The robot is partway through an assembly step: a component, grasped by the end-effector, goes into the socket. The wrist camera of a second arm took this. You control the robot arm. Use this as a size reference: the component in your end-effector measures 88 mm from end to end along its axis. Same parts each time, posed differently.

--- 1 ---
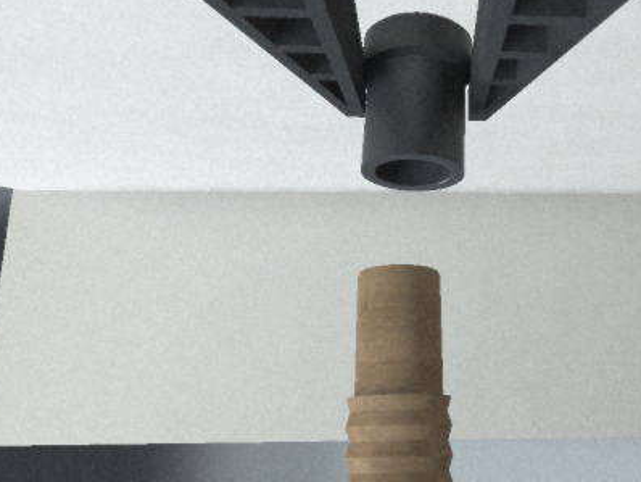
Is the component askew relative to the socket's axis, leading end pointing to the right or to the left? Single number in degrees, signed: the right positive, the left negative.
-3

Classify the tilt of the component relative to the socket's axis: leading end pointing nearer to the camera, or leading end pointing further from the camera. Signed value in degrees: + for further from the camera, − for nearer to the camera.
0

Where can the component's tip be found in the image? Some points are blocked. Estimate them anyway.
[399, 273]

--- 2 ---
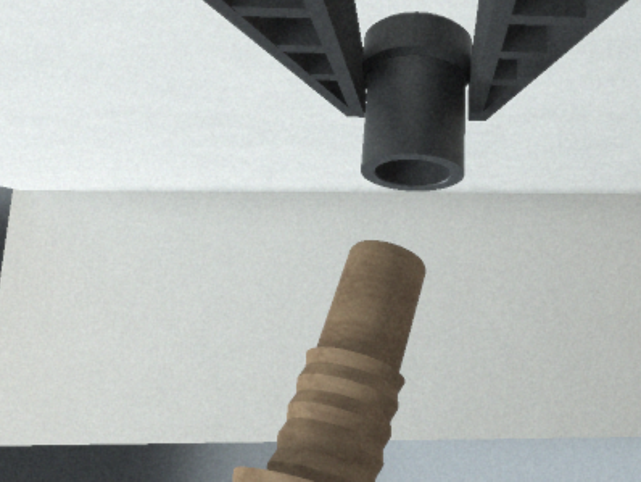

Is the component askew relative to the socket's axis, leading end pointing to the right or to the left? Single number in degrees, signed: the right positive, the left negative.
13

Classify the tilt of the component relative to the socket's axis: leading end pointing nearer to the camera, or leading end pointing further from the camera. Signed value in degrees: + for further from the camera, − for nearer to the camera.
11

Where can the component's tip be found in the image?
[388, 259]

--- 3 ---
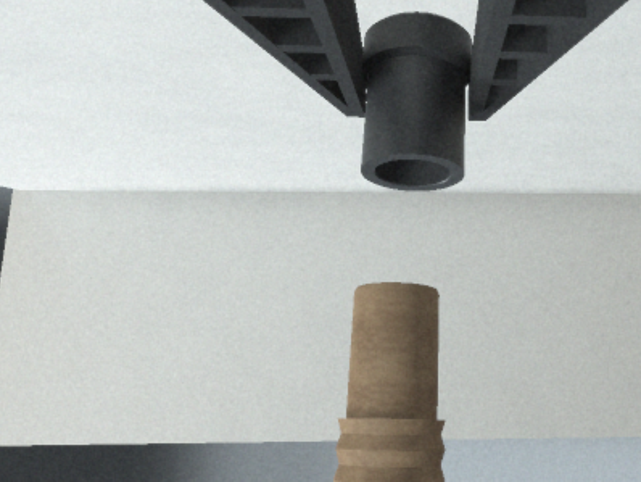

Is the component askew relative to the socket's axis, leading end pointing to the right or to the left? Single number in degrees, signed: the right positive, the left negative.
-1

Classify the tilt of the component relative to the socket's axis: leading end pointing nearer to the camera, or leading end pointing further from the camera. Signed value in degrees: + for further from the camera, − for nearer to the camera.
-2

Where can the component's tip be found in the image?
[396, 289]

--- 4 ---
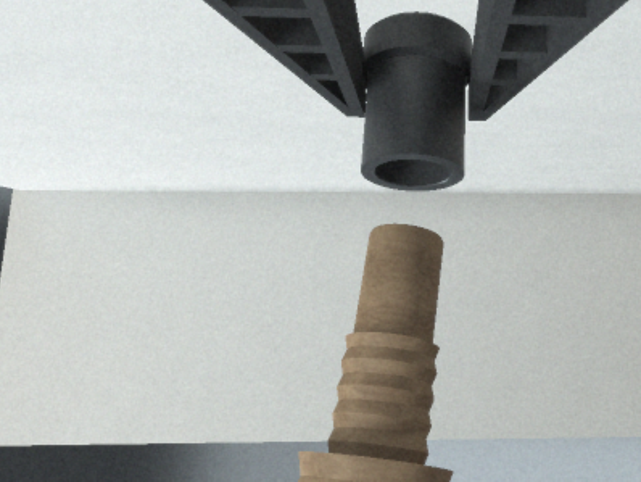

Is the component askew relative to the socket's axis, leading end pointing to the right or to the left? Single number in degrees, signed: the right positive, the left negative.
5

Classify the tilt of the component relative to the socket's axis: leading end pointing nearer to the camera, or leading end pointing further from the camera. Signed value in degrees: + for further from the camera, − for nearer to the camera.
3

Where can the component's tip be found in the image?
[407, 236]

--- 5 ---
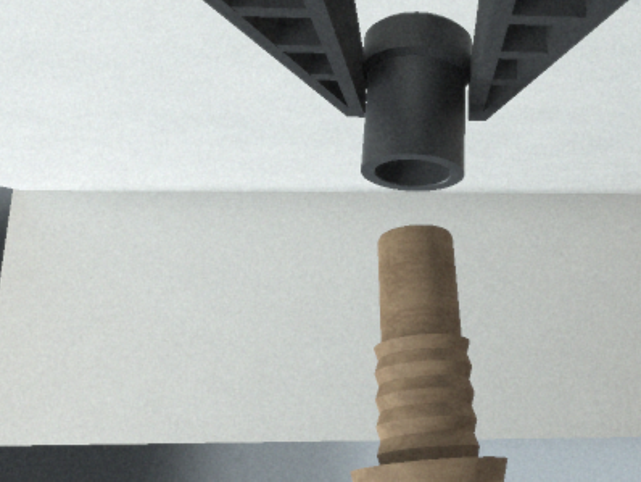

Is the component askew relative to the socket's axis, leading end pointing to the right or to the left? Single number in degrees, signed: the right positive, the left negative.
-6

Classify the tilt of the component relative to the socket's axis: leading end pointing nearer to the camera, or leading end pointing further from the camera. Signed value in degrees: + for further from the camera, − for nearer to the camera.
5

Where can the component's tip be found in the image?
[415, 237]
